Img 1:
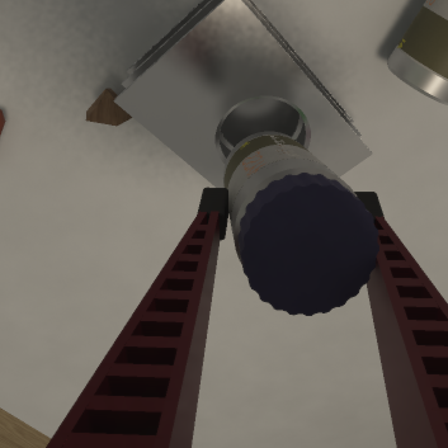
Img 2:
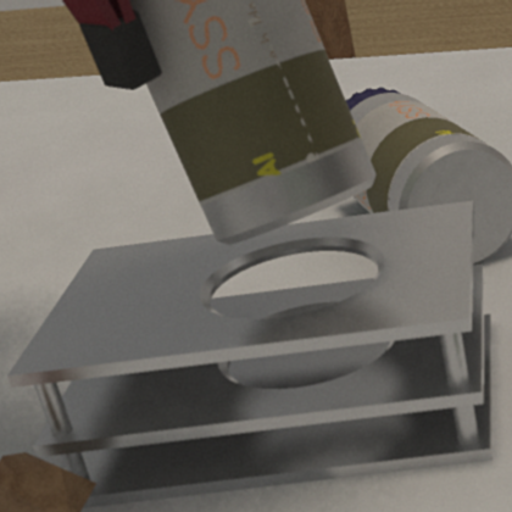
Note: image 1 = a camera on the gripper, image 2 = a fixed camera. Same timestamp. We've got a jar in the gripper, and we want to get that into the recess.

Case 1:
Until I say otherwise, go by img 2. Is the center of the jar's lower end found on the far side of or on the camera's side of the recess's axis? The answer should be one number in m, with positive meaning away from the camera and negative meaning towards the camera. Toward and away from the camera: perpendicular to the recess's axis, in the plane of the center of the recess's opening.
-0.0067
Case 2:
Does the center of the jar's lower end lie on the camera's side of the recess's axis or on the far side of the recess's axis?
camera's side
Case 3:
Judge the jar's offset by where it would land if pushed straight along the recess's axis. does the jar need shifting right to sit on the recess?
no
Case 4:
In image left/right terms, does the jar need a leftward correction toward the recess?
Yes
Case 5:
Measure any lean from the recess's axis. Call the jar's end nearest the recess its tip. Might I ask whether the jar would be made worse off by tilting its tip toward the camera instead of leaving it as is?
Yes
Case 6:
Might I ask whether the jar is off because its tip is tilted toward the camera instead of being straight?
Yes
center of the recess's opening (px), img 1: (263, 139)
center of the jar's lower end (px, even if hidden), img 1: (267, 174)
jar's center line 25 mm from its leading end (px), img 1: (276, 189)
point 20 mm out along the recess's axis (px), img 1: (268, 161)
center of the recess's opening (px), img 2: (292, 275)
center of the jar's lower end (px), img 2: (299, 214)
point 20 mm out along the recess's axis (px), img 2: (275, 202)
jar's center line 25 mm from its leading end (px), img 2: (258, 117)
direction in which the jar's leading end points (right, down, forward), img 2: [0.36, 0.91, 0.22]
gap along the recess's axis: 0.0181 m
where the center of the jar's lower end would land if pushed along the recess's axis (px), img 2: (315, 281)
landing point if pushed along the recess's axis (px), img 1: (263, 153)
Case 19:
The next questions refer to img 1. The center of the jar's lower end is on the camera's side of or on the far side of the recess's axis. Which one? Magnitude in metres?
0.0083 m to the far side
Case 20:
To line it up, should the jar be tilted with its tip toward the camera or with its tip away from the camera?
Tilt it 20° with its tip toward the camera.
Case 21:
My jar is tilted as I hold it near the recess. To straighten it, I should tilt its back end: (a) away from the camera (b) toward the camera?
a
